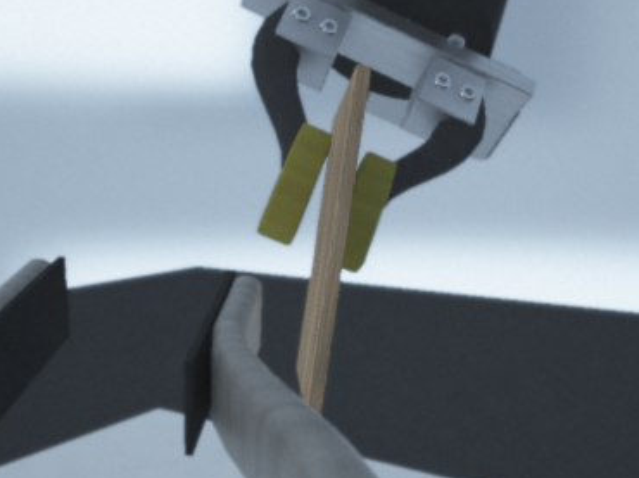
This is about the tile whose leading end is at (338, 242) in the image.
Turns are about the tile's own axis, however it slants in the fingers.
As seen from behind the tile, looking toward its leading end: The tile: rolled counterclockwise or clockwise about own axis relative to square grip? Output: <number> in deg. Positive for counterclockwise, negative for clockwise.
-14
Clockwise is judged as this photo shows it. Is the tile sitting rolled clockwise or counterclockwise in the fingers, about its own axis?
Counterclockwise
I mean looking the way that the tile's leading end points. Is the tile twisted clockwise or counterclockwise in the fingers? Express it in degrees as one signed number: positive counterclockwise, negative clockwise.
-14
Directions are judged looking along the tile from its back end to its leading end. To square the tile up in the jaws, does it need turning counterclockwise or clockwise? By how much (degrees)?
Counterclockwise, 14°
